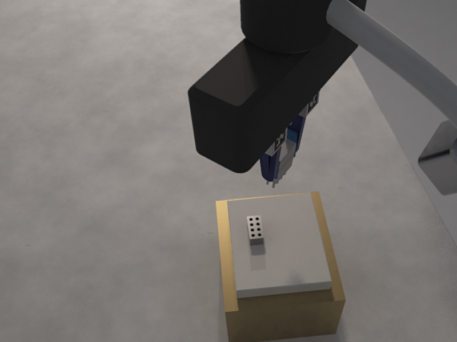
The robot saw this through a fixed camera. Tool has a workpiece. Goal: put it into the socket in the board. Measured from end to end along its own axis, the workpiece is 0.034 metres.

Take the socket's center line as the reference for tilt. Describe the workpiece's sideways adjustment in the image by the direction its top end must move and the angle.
Left, 5°

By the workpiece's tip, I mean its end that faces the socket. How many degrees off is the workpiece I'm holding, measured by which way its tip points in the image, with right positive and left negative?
-5°

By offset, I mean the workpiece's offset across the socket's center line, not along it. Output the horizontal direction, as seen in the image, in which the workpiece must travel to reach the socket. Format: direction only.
left

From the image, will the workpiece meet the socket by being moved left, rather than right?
Yes

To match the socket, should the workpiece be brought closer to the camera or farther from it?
Closer

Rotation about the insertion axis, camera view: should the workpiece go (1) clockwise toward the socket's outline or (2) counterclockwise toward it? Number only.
2

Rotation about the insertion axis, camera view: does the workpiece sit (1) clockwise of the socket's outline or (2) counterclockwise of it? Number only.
1
